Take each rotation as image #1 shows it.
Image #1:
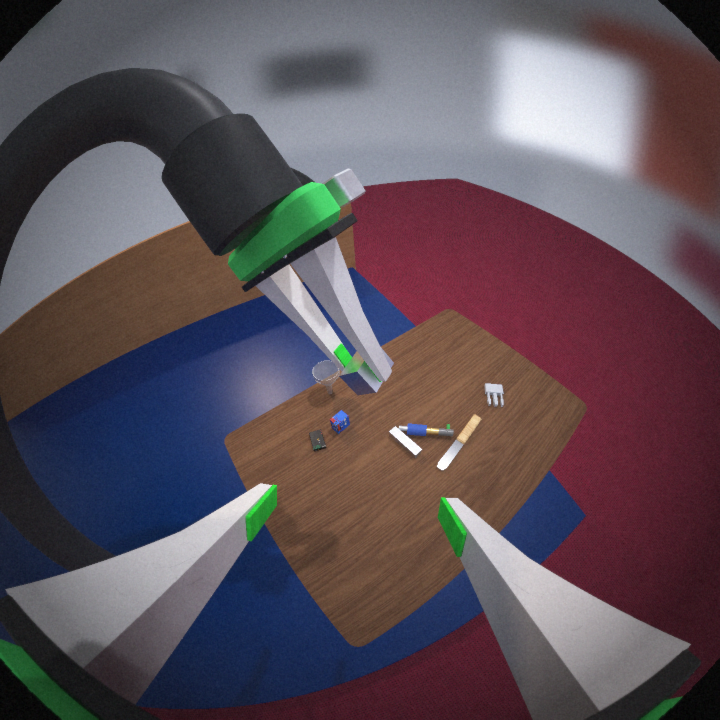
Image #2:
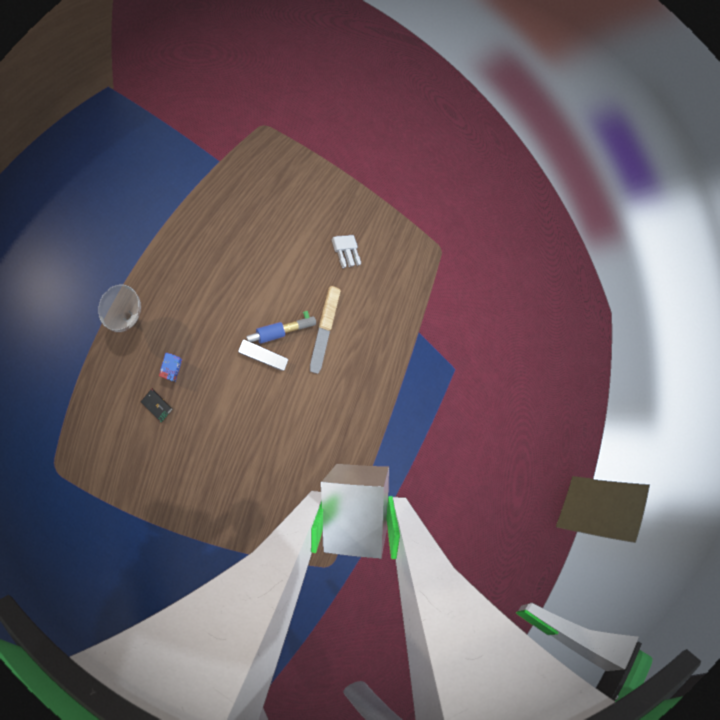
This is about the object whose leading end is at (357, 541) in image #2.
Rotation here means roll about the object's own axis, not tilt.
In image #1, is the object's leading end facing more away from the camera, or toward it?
toward

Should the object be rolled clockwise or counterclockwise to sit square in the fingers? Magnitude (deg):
clockwise, 9°

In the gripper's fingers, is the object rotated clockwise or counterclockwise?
counterclockwise

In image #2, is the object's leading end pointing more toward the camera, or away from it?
away
